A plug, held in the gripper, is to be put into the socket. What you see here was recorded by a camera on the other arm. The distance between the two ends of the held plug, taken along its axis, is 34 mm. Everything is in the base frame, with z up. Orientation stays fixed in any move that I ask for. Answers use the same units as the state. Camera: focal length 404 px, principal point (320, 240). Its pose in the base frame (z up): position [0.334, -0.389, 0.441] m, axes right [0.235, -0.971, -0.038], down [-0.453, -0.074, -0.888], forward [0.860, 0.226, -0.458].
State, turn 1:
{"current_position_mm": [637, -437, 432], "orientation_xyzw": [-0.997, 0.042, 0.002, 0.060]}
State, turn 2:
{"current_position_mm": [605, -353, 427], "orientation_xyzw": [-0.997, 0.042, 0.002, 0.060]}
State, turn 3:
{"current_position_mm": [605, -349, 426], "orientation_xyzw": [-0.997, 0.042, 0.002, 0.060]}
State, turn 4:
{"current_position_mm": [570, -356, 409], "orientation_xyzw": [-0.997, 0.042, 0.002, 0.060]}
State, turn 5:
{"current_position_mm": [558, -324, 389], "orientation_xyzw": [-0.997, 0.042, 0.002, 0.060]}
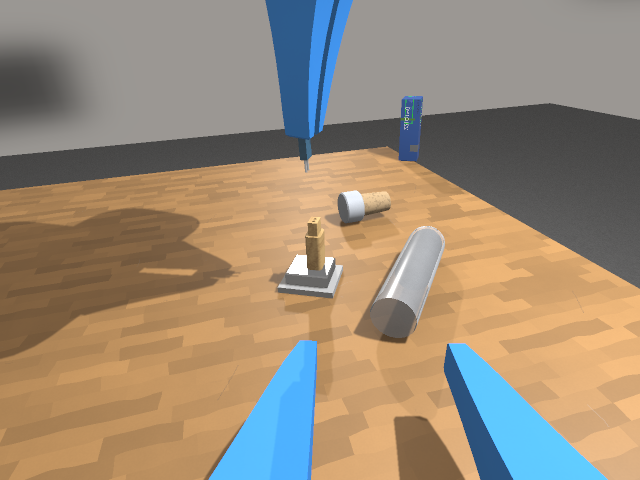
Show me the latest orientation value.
[-0.997, 0.042, 0.002, 0.060]
